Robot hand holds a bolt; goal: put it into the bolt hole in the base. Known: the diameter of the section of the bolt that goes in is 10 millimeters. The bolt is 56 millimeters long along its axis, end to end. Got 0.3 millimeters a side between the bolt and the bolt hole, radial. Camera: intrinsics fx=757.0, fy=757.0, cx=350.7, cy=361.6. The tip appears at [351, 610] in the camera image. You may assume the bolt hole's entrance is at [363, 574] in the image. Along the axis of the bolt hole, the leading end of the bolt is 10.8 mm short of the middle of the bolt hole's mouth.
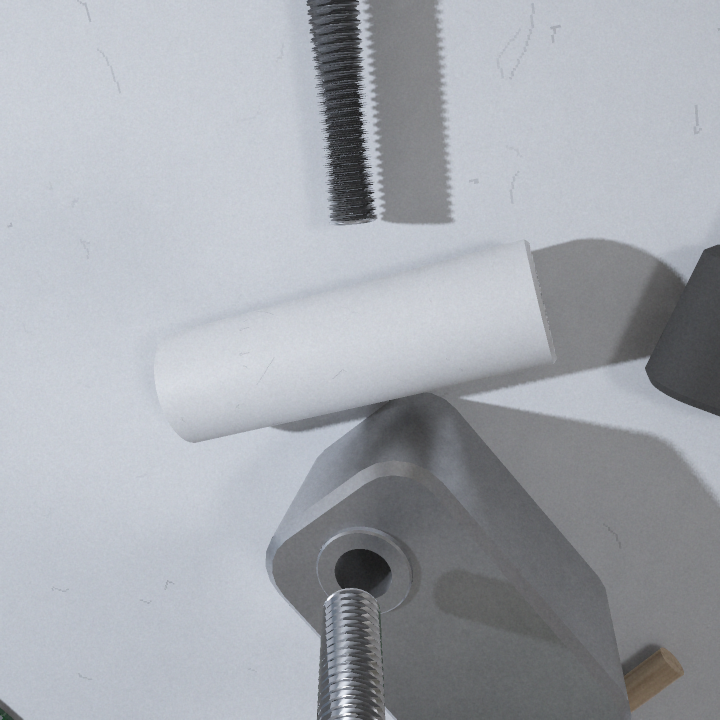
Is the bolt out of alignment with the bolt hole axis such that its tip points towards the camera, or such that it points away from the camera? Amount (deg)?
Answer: Towards, 1°

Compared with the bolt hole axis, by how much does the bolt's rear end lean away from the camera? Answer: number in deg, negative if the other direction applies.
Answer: 1

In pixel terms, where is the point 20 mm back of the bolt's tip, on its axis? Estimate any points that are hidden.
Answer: [351, 704]

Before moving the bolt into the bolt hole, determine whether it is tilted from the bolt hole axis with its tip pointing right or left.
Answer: Left

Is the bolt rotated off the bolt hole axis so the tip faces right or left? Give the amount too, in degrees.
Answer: Left, 12°

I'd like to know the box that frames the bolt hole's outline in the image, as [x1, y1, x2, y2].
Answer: [334, 548, 392, 599]

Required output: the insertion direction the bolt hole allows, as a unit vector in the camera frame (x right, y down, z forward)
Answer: [0.19, -0.30, 0.93]

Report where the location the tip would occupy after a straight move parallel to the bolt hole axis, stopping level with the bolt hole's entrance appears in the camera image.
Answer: [362, 574]

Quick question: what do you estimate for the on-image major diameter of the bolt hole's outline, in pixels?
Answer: 59 px

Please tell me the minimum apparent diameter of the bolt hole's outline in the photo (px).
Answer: 49 px

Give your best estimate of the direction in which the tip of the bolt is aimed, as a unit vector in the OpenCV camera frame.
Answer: [0.00, -0.38, 0.93]

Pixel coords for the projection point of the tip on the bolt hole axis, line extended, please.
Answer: [351, 610]

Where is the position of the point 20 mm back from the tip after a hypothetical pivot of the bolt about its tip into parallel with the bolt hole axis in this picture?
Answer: [324, 694]
